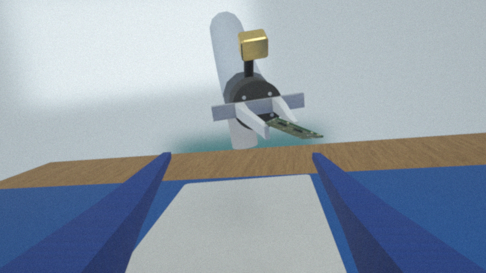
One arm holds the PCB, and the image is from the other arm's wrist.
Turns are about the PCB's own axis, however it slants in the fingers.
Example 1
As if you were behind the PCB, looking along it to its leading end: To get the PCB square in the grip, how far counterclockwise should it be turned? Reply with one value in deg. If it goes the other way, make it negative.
-31

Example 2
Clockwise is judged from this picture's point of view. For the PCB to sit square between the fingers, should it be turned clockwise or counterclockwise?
Counterclockwise
